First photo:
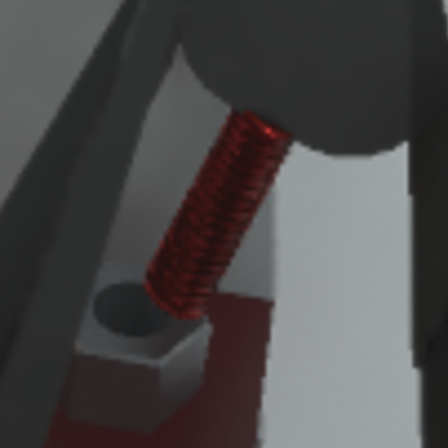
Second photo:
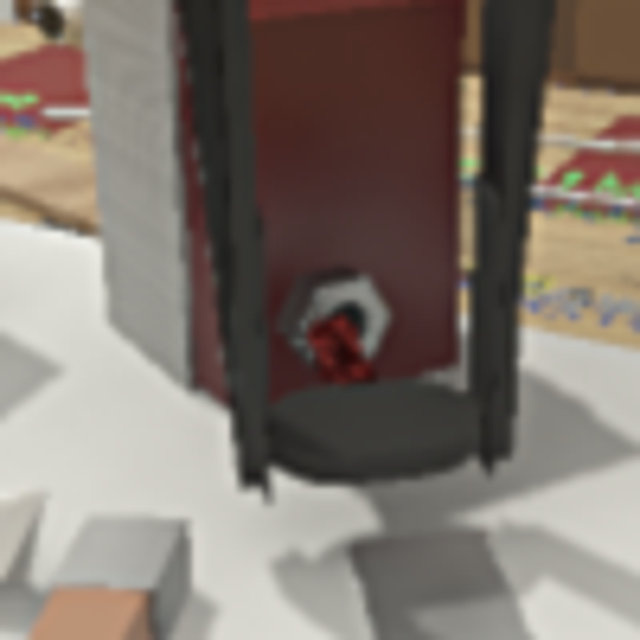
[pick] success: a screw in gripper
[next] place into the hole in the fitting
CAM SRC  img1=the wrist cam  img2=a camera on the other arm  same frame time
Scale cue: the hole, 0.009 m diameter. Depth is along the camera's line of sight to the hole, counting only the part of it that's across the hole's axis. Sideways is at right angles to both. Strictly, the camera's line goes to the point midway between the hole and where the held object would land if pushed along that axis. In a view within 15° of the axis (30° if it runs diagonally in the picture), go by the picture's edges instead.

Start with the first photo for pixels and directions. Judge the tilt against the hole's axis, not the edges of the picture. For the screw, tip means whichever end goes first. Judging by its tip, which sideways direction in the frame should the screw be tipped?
Right

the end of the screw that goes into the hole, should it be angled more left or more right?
right

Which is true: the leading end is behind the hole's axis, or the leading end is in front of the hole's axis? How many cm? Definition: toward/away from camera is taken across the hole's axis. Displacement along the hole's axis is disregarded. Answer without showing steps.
0.04 cm in front
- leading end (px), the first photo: (173, 293)
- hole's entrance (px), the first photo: (133, 308)
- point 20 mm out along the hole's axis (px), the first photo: (163, 128)
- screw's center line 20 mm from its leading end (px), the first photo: (260, 129)
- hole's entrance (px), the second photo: (345, 326)
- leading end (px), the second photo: (330, 336)
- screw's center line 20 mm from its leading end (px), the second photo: (355, 391)
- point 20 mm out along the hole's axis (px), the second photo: (410, 370)
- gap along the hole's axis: 0.25 cm
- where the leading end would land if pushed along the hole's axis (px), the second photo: (323, 331)
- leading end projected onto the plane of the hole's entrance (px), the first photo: (169, 315)
